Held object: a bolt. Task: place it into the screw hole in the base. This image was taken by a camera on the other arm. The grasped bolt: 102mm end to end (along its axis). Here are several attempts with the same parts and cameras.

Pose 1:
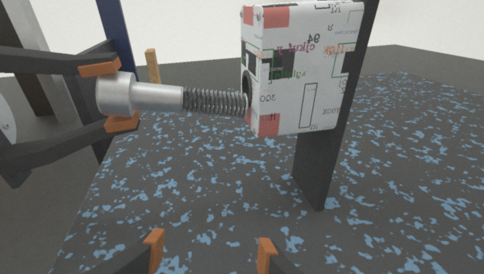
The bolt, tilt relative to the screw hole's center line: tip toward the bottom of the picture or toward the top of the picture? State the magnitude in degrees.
11° down
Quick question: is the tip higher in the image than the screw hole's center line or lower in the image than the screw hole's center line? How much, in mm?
13 mm lower
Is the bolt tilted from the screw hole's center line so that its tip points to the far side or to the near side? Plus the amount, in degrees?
4° to the far side
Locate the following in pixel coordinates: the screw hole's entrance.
x=245, y=89

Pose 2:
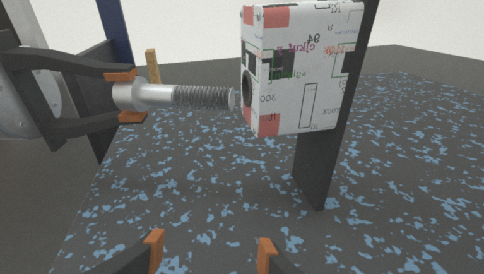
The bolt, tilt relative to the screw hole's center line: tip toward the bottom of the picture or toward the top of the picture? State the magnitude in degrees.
8° down
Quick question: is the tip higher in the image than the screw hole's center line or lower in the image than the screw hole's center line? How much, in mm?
7 mm lower
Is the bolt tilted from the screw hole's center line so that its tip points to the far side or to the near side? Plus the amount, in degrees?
22° to the near side
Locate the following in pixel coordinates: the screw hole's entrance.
x=245, y=89

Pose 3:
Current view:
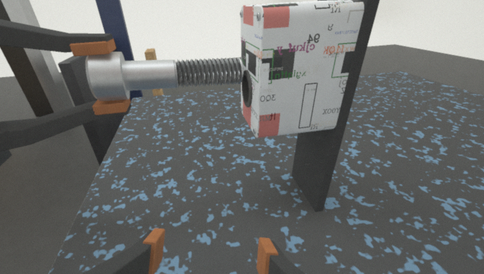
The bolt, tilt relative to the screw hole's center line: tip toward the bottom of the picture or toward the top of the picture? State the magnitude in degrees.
2° down
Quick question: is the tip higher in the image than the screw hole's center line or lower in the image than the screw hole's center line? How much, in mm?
14 mm higher
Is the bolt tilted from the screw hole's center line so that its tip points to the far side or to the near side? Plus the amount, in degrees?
7° to the far side
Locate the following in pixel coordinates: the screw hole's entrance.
x=245, y=89

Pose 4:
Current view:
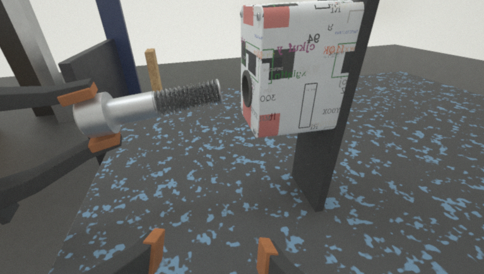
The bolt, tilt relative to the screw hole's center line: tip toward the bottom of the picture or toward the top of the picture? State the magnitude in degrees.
5° up
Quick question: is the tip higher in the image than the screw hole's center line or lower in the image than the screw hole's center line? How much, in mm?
0 mm
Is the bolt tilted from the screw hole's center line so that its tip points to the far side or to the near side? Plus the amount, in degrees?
1° to the near side
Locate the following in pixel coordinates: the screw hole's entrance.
x=245, y=89

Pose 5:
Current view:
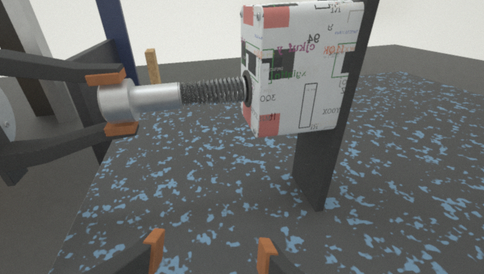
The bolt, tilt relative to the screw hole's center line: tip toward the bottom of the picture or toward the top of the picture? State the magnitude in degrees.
0°
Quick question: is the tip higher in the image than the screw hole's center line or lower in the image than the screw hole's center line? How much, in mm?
0 mm
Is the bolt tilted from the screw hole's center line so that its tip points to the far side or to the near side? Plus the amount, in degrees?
0°
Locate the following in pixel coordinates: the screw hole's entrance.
x=245, y=89

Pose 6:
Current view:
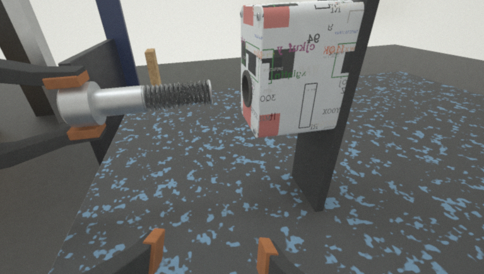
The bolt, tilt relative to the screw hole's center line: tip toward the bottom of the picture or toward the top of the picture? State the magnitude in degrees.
0°
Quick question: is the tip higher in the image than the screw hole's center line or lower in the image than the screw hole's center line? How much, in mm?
0 mm
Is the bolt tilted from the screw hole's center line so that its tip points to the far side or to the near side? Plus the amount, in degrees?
0°
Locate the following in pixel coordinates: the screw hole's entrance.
x=245, y=89

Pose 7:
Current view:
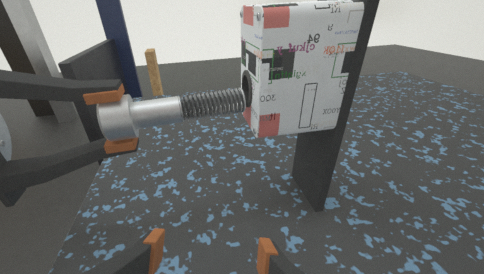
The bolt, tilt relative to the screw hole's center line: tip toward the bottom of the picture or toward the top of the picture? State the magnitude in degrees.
2° up
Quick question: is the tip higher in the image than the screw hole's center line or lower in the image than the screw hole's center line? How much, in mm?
8 mm lower
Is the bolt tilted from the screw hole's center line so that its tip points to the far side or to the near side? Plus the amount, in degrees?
5° to the far side
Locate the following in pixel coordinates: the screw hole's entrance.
x=245, y=89

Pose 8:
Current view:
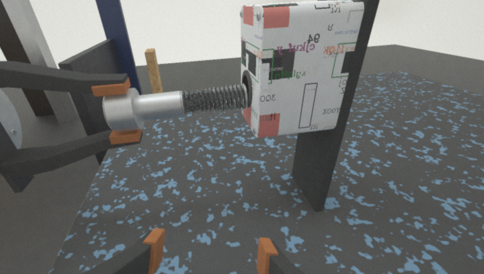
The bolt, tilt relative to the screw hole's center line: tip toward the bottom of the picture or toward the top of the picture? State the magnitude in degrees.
1° up
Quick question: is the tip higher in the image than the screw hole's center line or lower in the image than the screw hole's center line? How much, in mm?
5 mm lower
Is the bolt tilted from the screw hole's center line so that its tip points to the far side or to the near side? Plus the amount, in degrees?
2° to the near side
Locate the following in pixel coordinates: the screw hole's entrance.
x=245, y=89
